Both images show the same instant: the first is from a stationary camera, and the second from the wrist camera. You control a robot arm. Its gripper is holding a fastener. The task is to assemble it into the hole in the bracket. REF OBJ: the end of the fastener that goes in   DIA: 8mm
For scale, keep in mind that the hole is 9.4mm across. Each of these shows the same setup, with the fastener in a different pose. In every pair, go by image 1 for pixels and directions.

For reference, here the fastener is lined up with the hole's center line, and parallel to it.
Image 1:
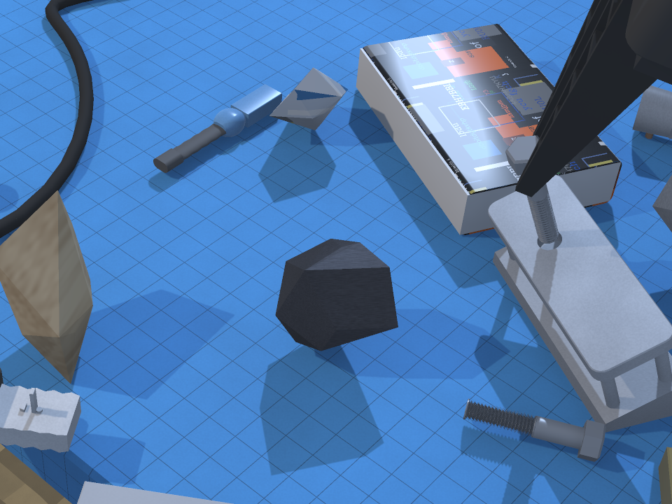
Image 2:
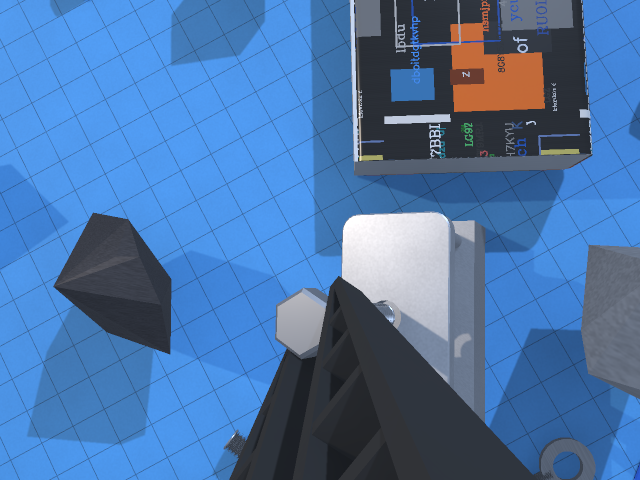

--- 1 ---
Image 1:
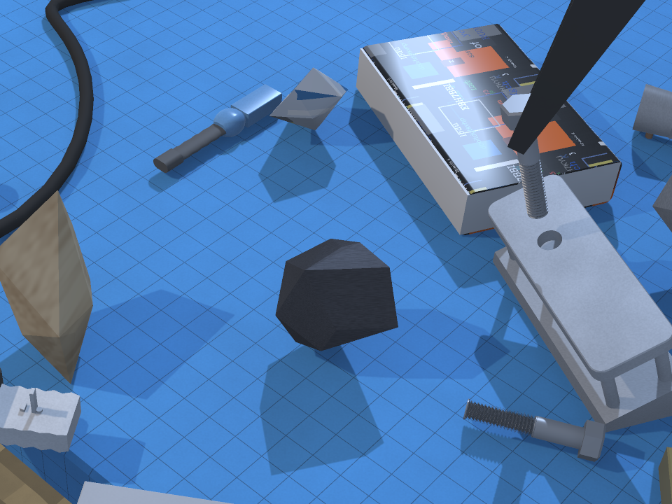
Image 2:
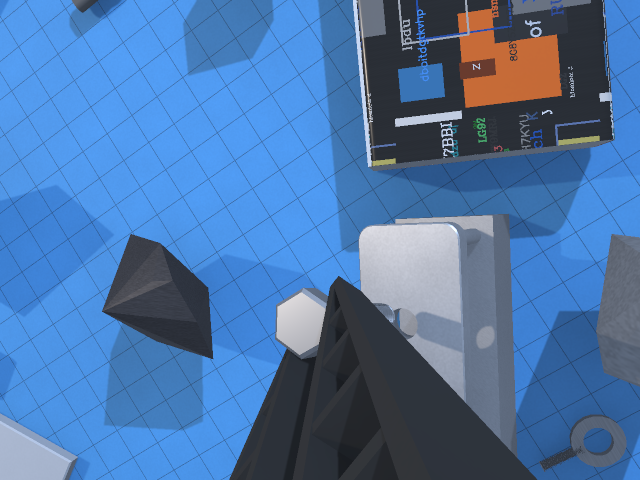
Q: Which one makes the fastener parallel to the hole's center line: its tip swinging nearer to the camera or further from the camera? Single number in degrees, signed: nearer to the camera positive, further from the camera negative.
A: -11
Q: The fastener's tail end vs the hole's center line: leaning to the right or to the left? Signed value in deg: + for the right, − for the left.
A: +4
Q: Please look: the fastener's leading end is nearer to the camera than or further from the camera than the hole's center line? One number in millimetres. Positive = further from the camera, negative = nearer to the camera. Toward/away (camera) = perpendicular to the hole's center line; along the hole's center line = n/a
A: +4
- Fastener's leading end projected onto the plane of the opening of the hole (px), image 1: (543, 233)
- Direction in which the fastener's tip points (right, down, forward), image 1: [0.22, 0.75, 0.62]
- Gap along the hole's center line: 12 mm

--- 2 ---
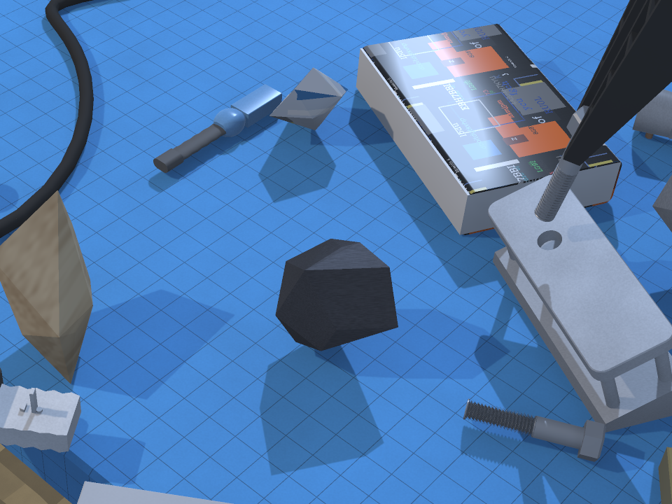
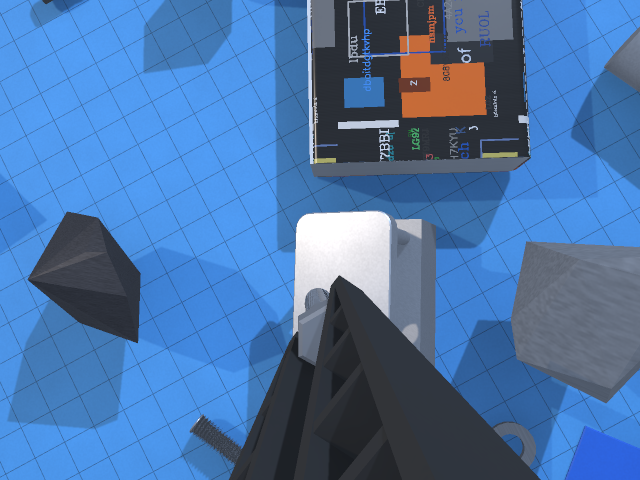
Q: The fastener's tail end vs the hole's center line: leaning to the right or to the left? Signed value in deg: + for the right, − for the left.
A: +30
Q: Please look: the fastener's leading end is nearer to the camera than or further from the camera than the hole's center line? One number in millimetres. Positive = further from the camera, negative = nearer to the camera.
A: +2
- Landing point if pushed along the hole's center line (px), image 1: (549, 235)
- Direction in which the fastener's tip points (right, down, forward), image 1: [-0.23, 0.65, 0.73]
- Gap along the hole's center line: 12 mm

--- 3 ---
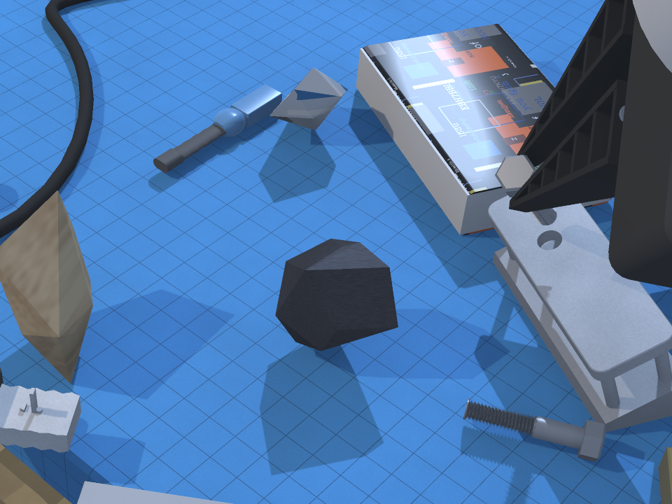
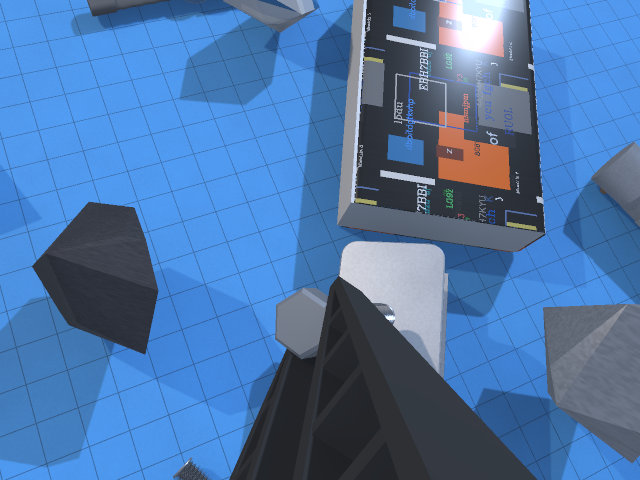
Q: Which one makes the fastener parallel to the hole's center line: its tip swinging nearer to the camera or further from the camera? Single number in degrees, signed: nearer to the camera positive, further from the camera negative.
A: +20
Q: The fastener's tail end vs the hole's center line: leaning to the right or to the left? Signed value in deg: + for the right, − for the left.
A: -8
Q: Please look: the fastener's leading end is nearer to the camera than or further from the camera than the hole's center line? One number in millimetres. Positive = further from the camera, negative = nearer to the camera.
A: +3
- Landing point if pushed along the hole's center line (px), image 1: (551, 233)
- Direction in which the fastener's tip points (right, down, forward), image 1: [0.36, 0.27, 0.89]
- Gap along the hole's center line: 11 mm

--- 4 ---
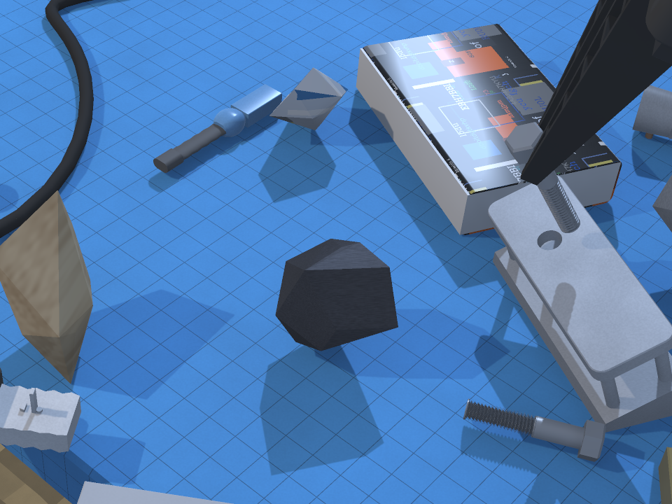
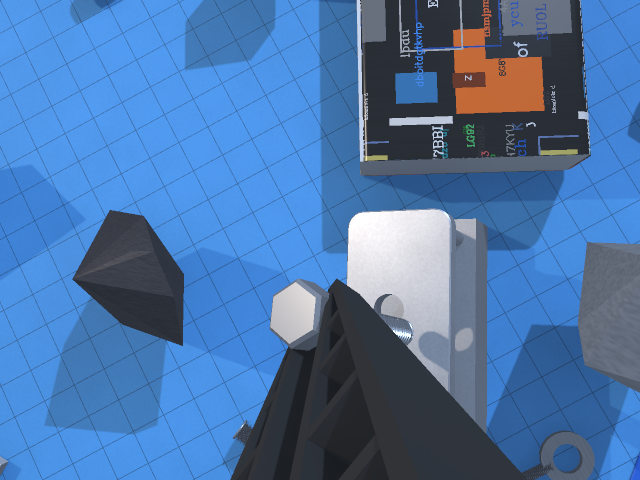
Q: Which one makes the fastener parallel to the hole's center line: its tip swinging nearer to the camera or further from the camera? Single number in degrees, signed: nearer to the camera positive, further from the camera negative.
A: -4
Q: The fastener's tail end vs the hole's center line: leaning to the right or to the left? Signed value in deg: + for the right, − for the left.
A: -10
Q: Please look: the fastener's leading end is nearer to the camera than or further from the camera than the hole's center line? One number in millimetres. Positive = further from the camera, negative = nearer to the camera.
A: -4
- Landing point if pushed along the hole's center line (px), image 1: (574, 242)
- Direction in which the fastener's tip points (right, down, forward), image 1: [0.45, 0.61, 0.65]
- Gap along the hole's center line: 10 mm

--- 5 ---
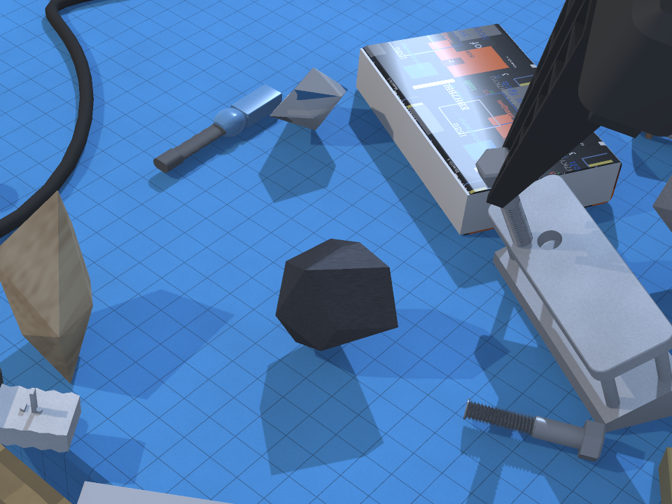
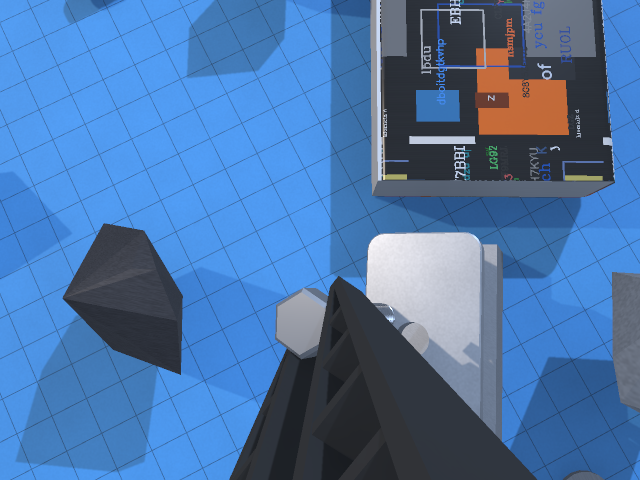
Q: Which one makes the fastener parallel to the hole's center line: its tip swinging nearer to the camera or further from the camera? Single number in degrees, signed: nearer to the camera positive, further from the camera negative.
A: +4
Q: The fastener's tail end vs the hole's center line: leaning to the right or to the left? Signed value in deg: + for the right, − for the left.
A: -2
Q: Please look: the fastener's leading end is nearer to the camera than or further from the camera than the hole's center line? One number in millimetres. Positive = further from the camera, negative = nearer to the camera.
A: +3
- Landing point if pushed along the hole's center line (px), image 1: (523, 240)
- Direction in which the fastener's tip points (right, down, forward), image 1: [0.31, 0.54, 0.78]
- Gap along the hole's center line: 1 mm
